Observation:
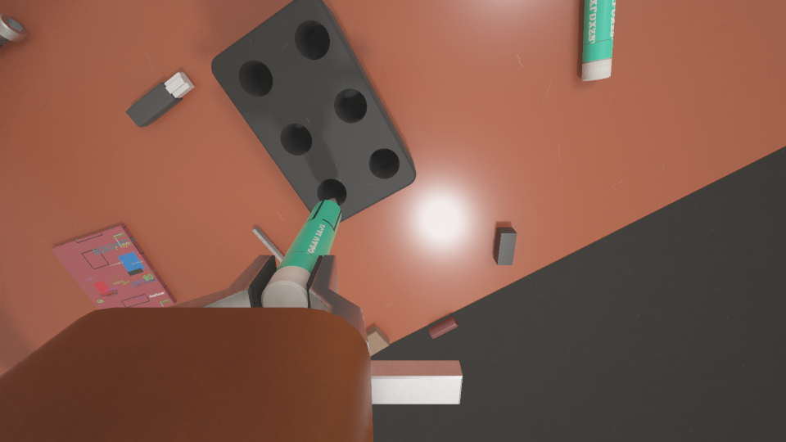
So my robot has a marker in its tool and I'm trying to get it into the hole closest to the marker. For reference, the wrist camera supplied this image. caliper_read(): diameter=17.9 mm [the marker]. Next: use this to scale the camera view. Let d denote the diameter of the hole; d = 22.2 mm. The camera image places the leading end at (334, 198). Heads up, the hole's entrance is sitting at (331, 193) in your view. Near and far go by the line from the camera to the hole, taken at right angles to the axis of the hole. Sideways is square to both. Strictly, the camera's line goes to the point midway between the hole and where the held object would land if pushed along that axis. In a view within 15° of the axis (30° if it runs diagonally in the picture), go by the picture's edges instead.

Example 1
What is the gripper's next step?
Swing the marker's back end 2° to the far side, pivoting on its leading end. Move the marker 3.4 mm left. Then guide it straight in.
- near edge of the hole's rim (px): (338, 181)
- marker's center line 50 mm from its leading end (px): (322, 223)
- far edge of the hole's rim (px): (325, 205)
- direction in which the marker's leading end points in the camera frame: [-0.03, -0.36, 0.93]
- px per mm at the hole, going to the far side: 1.3
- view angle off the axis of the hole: 20°
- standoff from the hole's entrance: 6.9 mm
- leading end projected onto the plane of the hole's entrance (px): (336, 195)
